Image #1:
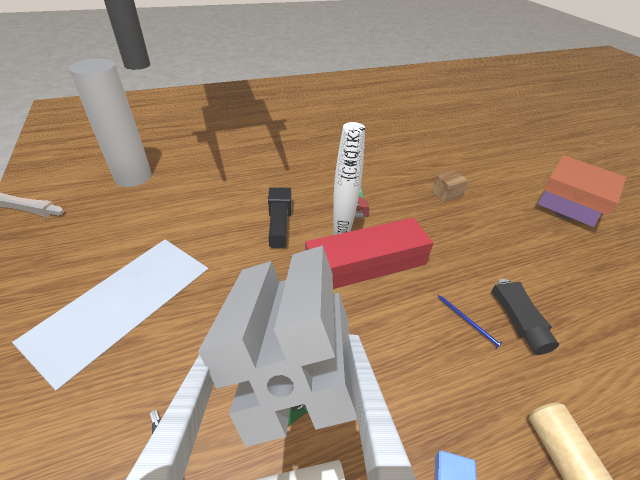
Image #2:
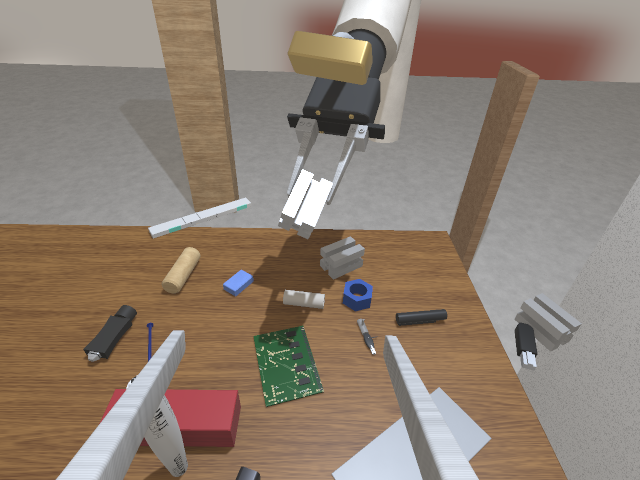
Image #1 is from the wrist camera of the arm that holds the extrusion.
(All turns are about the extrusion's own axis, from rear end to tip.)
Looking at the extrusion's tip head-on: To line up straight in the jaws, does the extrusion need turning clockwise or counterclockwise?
Counterclockwise
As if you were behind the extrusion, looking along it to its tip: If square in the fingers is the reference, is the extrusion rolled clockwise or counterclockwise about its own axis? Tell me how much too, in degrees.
Counterclockwise, 21°
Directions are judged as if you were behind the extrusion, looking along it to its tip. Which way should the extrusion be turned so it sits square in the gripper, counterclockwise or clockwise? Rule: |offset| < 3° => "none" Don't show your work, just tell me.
Clockwise
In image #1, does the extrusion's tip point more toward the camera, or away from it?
Away
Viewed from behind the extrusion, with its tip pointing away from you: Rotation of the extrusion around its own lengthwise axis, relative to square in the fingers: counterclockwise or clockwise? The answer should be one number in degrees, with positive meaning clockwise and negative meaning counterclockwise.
-21
